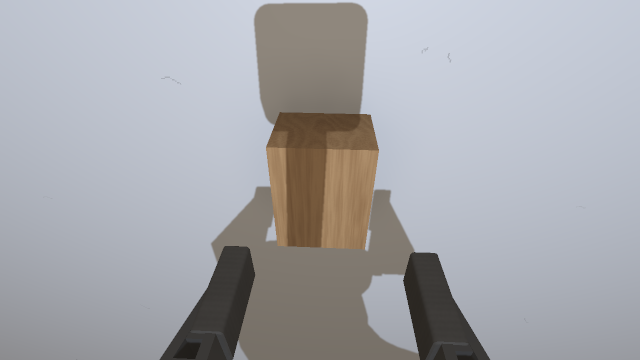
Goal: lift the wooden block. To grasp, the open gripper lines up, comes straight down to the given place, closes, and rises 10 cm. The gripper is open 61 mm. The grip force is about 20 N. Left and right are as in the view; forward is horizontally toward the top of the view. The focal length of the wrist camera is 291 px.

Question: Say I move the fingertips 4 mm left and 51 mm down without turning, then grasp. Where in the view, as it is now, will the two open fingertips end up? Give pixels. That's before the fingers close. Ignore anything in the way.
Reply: (266, 184) and (379, 187)

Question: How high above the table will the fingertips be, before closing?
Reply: 35 mm

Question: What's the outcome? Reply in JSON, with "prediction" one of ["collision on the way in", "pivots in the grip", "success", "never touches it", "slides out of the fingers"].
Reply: {"prediction": "success"}

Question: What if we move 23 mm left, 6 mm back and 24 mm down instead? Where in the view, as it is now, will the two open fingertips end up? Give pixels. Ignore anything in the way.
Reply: (220, 227) and (346, 231)

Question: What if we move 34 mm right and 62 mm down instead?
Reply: (337, 174) and (445, 177)
